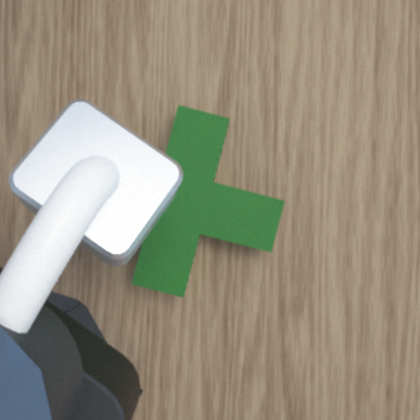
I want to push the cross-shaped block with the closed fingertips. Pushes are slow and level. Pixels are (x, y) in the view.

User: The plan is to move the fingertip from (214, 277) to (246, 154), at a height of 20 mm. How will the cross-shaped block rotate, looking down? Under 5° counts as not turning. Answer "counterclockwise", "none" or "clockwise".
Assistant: counterclockwise
